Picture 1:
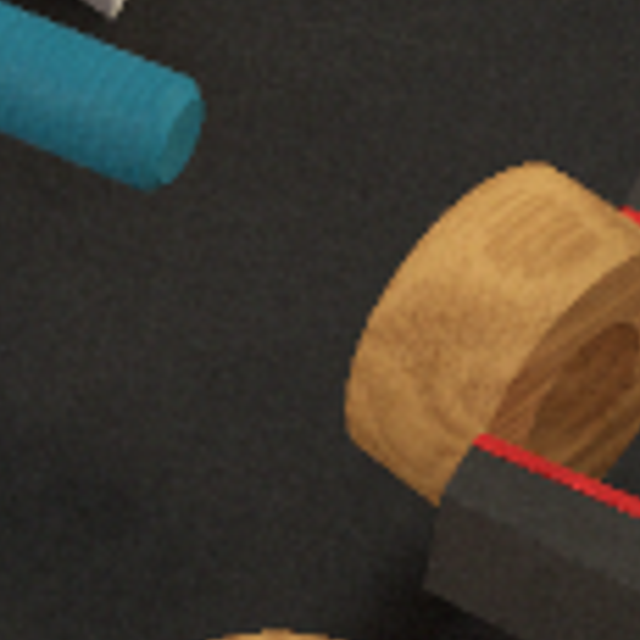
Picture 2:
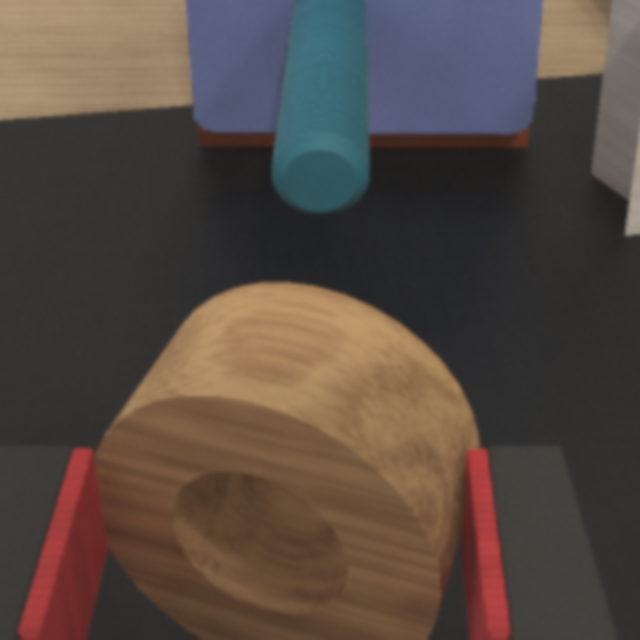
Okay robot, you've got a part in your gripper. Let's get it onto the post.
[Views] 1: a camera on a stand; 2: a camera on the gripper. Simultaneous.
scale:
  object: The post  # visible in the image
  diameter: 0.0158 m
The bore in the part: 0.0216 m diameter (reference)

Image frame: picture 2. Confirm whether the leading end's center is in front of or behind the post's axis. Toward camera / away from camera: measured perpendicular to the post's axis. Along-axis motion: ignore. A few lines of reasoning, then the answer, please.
Picture 2: leading end at [318, 417], post at [320, 181]
Picture 1: leading end at [461, 309], post at [181, 140]
Let g be the gap along the axis, d the offset away from picture 2's camera, and s the offset to the right in picture 2
s ≈ 1.5 mm
In picture 2 it looks 30.5 mm out along the axis: 0.56 g + 0.83 d - 0.01 s = 30.5
In picture 1 it looks 40.9 mm out along the axis: 0.95 g + 0.21 d + 0.24 s = 40.9
Solving: g = 40.6 mm, d = 9.4 mm
Answer: Behind
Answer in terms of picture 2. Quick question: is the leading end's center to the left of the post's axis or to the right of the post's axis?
Right
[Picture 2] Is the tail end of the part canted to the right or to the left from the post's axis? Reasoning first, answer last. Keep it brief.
Leading end at [318, 417]
20 mm back along its center line: [259, 541]
If it were straight, that would be at [312, 551]
The difference has a component of 53.4 px to the left
At about 8.78 px/mm, that's 53.4 / 8.78 = 6.1 mm
Its tail end leans asin(6.1 / 20) = 18° that way, so its leading end points to the right
Answer: Left
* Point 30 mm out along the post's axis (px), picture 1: [390, 226]
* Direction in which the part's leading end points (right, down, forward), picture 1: [-0.71, -0.45, 0.54]
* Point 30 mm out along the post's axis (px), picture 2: [312, 305]
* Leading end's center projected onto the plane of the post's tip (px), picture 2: [326, 230]
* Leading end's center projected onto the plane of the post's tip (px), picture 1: [179, 191]
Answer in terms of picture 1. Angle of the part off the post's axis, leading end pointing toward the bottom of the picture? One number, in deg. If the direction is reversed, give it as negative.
-12
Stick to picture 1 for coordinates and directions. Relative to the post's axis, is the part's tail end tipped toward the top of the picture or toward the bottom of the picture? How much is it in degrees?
Down, 12°
